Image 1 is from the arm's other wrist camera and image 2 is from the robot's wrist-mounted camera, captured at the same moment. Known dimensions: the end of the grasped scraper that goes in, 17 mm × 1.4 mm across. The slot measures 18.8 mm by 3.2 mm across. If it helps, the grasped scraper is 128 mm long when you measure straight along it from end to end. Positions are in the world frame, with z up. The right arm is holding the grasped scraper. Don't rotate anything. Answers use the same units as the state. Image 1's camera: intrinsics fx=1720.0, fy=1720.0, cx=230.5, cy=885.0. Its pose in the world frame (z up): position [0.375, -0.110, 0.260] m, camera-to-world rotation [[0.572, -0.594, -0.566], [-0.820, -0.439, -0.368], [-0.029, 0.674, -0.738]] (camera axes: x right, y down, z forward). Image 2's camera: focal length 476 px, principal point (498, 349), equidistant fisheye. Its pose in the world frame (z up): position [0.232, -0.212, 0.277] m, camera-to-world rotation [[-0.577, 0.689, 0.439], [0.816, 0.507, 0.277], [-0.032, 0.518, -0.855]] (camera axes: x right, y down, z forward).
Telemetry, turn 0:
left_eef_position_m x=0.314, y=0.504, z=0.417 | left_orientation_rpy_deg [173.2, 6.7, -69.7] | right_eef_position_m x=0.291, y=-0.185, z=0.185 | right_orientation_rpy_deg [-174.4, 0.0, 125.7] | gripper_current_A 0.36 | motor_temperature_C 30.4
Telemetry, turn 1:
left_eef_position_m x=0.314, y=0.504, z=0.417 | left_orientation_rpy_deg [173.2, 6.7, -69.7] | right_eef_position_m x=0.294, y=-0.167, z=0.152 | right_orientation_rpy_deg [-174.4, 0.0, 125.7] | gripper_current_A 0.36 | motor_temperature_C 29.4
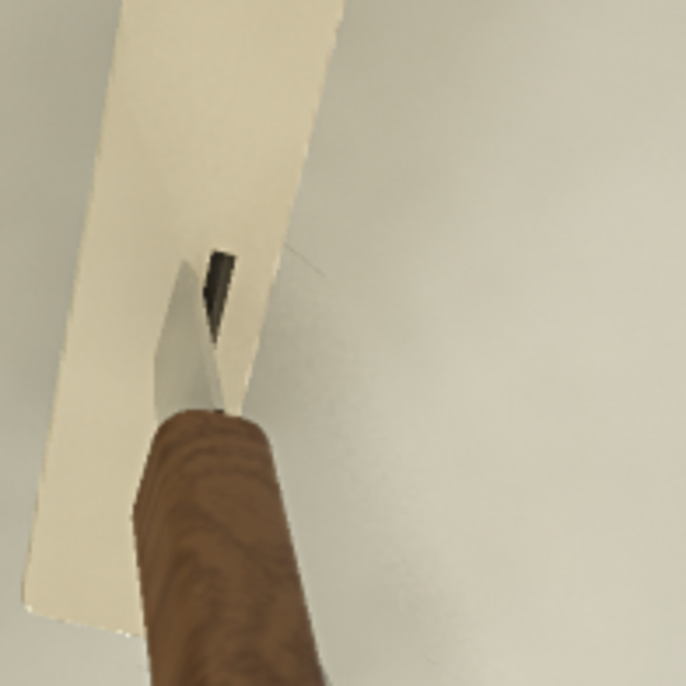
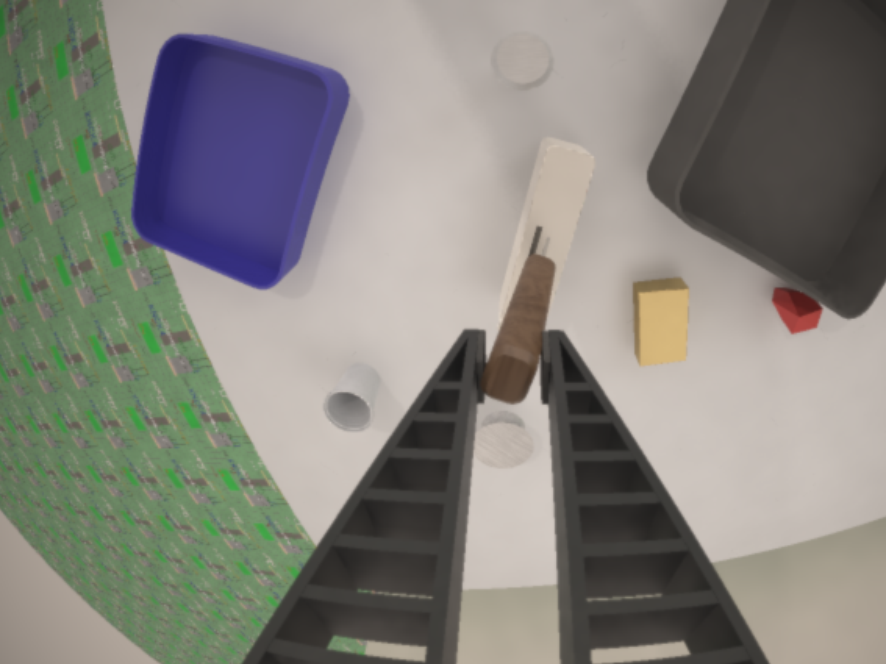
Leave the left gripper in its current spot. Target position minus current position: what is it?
x=0.000, y=0.000, z=0.000
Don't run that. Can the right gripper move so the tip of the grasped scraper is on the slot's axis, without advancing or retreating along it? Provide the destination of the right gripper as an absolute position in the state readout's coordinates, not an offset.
x=0.295, y=-0.172, z=0.152
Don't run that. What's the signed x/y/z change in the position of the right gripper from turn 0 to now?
x=0.003, y=0.018, z=-0.033
